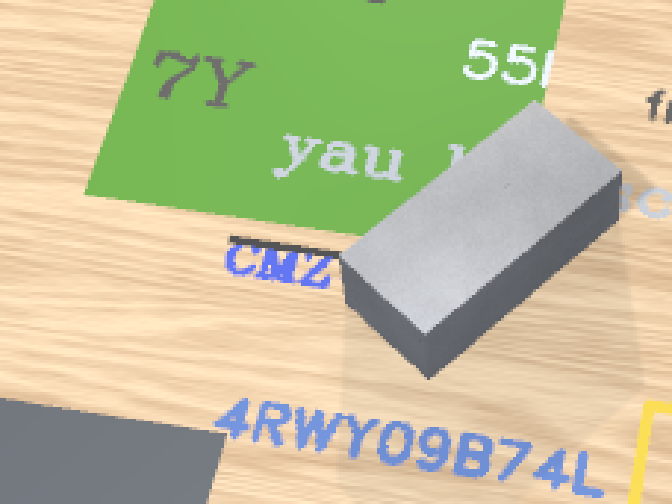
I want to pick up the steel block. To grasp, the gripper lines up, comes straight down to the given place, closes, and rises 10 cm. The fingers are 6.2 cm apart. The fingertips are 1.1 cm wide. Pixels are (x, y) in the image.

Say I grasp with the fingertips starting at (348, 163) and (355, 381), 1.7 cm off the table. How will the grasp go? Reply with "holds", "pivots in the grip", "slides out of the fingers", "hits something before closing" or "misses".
slides out of the fingers
